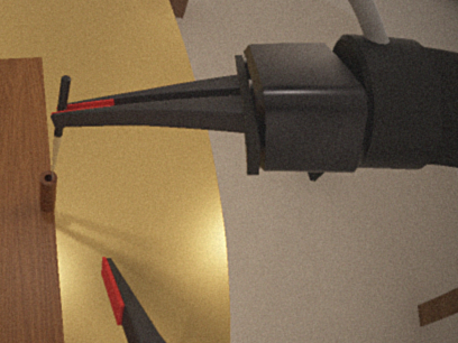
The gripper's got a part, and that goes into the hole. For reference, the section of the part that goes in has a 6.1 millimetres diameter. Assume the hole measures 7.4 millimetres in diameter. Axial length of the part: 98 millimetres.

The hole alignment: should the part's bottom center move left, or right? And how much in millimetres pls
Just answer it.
2.6 mm left
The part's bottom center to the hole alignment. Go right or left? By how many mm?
2.6 mm left
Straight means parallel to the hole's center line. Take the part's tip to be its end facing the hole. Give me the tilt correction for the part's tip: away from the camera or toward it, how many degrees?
Away from the camera, 10°
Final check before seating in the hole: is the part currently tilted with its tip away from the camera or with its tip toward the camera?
It is tilted with its tip 10° toward the camera.
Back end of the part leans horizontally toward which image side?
Right
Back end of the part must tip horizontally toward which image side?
Left
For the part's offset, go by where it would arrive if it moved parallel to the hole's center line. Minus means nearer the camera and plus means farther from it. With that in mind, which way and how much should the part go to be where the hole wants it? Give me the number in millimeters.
+2.2 mm
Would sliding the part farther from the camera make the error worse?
No
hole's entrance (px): (48, 177)
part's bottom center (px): (51, 179)
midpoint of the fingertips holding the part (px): (56, 116)
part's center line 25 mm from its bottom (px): (54, 158)
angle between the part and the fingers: 61°
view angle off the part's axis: 43°
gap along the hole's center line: 1.0 mm
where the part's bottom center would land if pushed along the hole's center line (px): (51, 180)
